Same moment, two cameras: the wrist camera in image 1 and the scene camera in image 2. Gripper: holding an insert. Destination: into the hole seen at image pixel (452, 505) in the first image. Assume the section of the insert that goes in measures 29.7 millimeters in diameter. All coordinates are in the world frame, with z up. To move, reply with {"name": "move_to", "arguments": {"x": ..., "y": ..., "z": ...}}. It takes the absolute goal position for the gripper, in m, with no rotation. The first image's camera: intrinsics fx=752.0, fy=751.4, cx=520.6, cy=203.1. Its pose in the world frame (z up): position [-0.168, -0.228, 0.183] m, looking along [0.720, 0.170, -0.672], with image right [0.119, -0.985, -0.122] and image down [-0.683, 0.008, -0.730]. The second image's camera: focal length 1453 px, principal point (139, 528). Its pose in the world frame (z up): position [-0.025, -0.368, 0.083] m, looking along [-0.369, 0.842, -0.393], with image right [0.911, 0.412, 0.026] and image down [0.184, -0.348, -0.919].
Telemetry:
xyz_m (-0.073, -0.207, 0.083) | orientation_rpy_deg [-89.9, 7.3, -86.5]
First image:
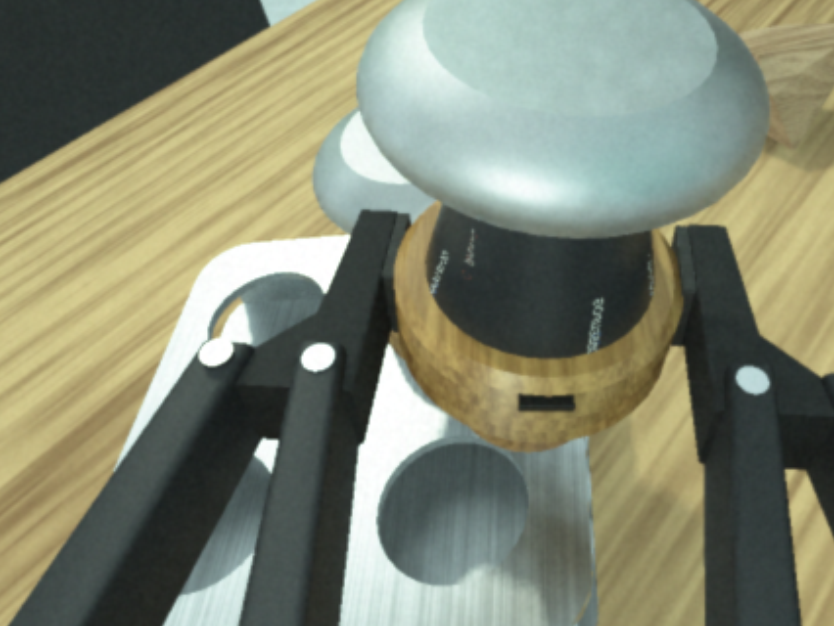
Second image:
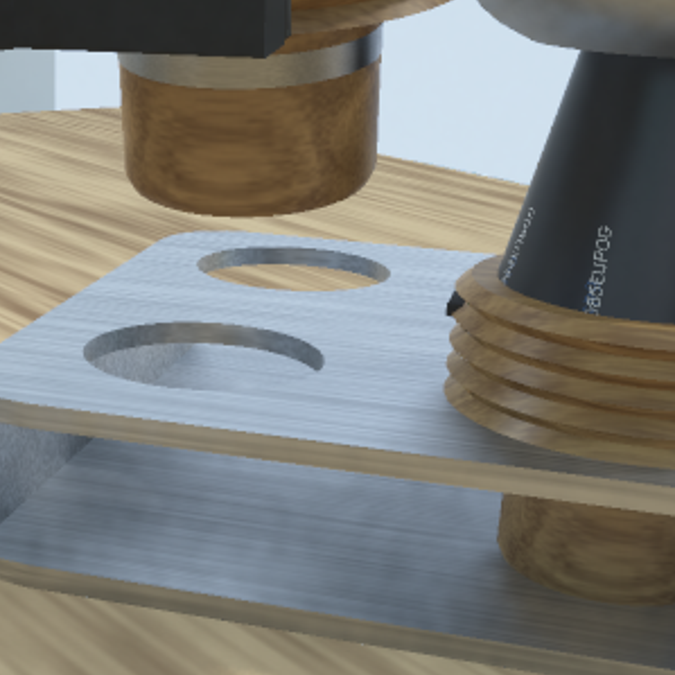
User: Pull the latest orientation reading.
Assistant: [-89.9, 7.3, -86.5]
